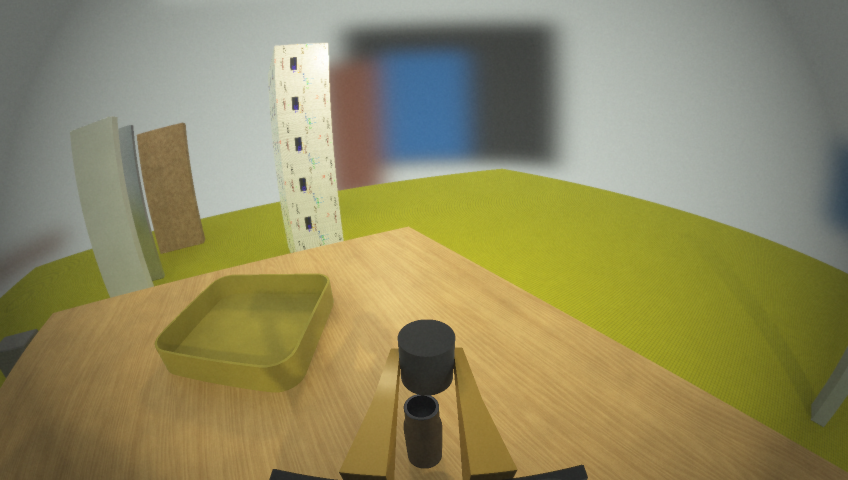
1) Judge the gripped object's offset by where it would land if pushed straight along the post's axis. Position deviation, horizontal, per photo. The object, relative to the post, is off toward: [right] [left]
Right

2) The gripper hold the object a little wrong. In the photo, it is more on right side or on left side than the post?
Right side
